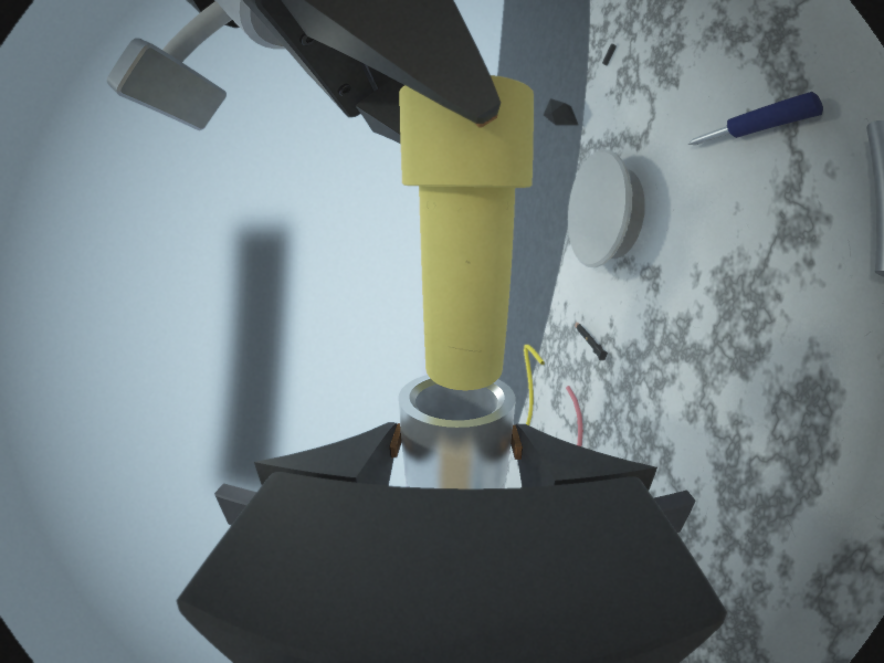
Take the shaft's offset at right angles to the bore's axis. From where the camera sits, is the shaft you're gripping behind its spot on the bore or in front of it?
Behind
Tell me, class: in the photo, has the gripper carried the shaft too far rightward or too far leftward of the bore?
It has carried it too far rightward.
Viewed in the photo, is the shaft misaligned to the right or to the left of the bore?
Right
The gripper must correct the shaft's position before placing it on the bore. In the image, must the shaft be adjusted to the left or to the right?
To the left
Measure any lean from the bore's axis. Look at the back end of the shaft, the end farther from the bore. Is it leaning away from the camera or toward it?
Toward it
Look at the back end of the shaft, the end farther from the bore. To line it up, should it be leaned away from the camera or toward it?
Away
